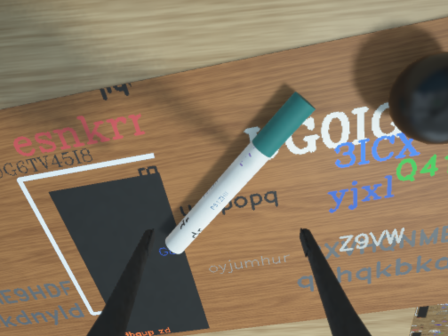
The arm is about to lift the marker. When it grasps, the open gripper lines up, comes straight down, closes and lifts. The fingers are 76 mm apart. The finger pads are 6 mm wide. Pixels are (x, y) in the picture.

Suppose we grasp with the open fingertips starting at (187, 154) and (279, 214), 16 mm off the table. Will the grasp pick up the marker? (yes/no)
no
